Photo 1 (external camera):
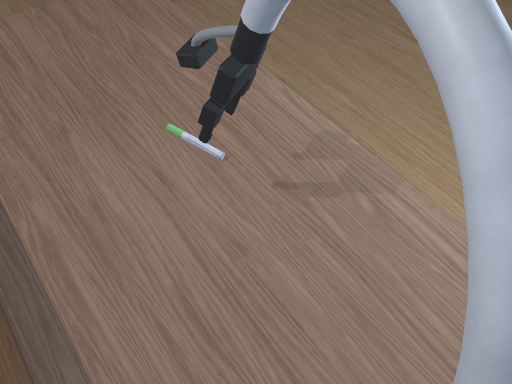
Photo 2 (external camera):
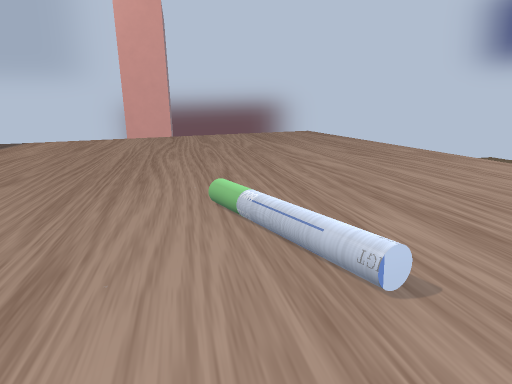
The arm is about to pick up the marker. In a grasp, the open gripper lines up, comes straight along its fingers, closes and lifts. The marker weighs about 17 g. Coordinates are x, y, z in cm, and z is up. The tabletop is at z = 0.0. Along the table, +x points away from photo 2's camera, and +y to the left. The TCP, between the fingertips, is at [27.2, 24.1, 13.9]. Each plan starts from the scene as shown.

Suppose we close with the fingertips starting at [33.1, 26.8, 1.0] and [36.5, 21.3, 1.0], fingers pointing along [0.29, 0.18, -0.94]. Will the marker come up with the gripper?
Yes

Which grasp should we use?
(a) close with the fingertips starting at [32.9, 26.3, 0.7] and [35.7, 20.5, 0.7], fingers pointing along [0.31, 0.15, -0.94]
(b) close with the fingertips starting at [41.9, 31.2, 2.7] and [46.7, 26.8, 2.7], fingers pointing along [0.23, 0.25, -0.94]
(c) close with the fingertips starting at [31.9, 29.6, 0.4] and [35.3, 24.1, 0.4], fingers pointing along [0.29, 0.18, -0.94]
(a)

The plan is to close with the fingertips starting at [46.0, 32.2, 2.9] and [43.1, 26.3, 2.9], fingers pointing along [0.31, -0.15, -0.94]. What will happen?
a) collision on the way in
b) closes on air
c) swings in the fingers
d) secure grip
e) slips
b

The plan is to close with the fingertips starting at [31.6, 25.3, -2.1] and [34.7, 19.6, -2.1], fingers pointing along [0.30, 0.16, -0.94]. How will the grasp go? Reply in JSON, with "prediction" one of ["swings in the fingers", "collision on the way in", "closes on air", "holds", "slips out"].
{"prediction": "collision on the way in"}

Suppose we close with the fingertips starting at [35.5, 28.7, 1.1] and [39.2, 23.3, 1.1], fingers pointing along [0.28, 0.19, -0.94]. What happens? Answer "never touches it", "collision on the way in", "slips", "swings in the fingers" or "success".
success

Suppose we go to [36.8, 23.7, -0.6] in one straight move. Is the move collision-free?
No
